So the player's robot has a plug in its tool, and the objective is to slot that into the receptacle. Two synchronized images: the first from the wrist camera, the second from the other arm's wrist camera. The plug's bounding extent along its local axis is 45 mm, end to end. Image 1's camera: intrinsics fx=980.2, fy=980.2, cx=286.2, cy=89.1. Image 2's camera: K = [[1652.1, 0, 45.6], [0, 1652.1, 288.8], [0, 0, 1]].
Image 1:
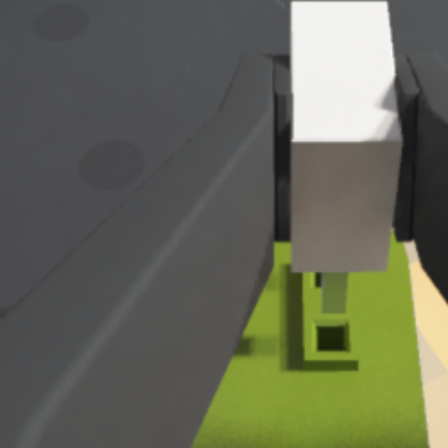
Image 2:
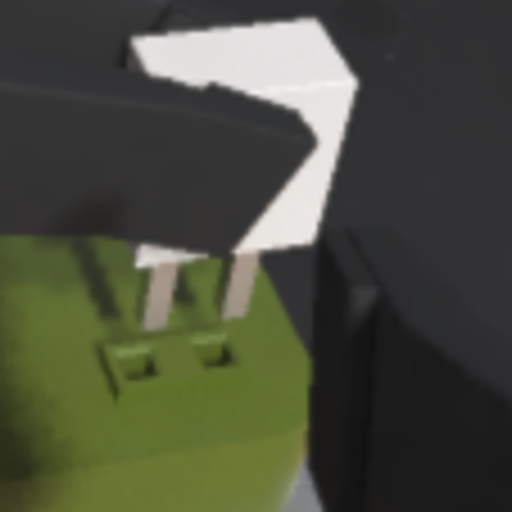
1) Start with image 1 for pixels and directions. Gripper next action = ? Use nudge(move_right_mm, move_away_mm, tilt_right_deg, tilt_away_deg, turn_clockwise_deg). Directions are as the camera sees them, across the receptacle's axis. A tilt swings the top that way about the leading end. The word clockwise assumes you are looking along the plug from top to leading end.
nudge(-0.1, -0.4, 0, 0, 0)
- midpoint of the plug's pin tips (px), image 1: [331, 270]
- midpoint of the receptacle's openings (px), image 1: [329, 303]
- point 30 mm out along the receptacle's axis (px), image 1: [335, 189]
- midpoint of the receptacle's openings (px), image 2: [177, 357]
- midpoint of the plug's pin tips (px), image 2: [189, 314]
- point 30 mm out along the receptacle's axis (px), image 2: [209, 206]
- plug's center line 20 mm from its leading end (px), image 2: [211, 211]
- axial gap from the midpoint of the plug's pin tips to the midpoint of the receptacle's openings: 9.0 mm
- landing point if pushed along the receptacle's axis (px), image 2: [180, 357]
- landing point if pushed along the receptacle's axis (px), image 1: [330, 301]
